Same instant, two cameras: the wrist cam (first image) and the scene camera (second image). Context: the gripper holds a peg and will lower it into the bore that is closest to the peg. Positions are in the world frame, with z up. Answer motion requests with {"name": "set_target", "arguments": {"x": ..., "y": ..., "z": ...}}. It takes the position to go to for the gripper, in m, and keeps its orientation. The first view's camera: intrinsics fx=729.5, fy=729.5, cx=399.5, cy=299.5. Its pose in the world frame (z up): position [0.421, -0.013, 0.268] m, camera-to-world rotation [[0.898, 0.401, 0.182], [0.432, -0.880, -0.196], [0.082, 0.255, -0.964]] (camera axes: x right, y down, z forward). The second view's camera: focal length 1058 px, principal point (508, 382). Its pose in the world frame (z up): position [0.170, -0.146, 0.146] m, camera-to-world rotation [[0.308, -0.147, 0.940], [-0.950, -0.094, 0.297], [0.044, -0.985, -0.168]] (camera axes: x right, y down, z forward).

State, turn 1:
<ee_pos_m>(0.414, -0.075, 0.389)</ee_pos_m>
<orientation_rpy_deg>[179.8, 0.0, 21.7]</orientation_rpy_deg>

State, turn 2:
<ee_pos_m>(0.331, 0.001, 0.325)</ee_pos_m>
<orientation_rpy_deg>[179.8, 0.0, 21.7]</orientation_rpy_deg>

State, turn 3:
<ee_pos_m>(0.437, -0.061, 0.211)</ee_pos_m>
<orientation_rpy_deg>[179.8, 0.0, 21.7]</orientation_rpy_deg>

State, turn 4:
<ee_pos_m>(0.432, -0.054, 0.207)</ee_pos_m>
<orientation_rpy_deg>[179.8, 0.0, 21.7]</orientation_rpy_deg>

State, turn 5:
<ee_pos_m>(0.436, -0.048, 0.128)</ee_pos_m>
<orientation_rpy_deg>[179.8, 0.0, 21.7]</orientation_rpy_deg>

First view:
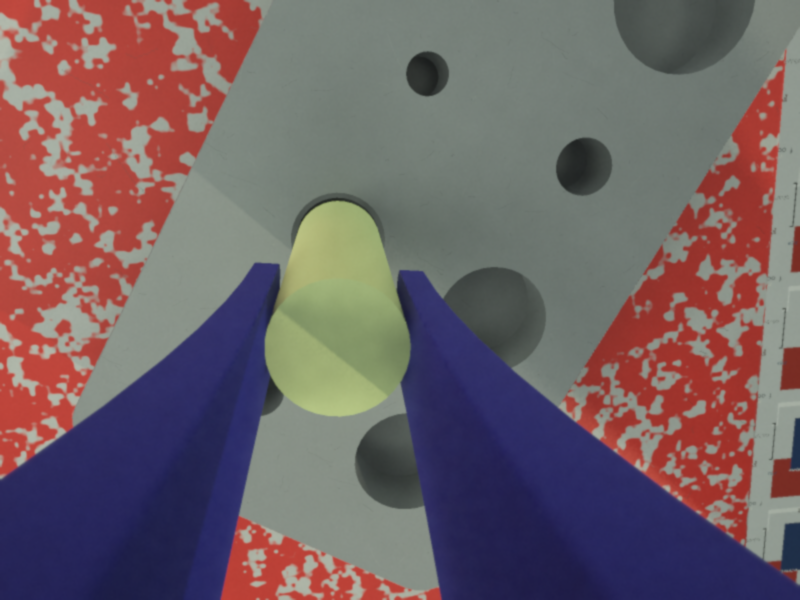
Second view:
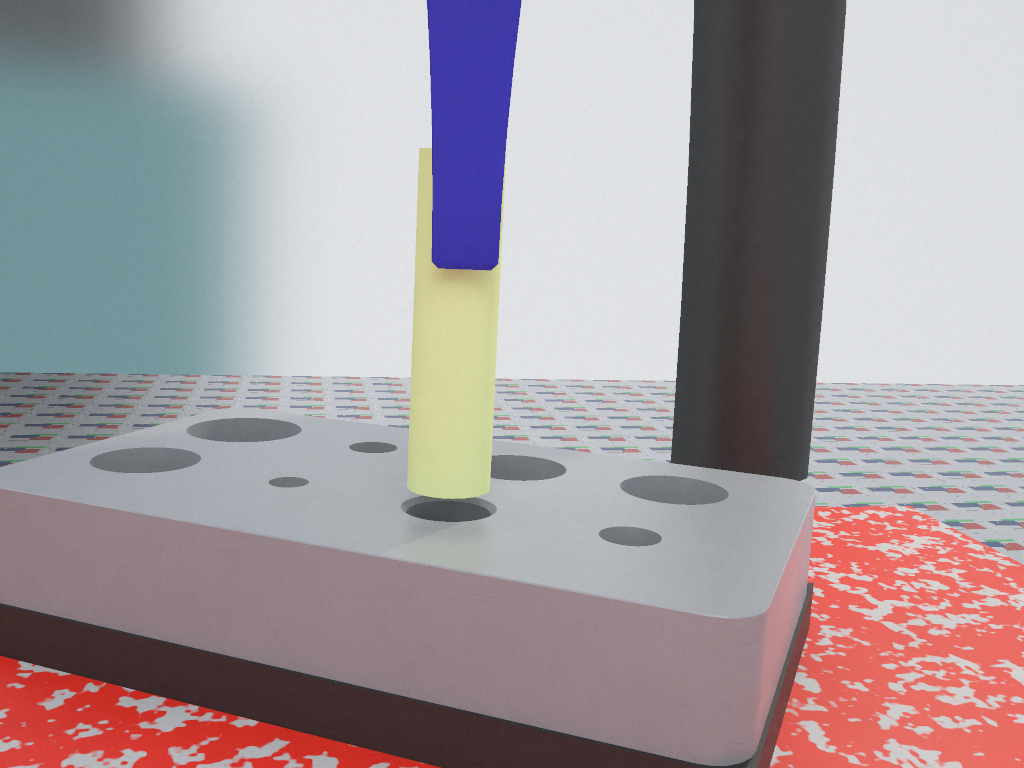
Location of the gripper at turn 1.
(0.414, -0.075, 0.389)

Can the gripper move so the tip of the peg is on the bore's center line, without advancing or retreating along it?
{"name": "set_target", "arguments": {"x": 0.436, "y": -0.048, "z": 0.128}}

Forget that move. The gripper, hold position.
{"name": "set_target", "arguments": {"x": 0.436, "y": -0.048, "z": 0.128}}

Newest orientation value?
[179.8, 0.0, 21.7]
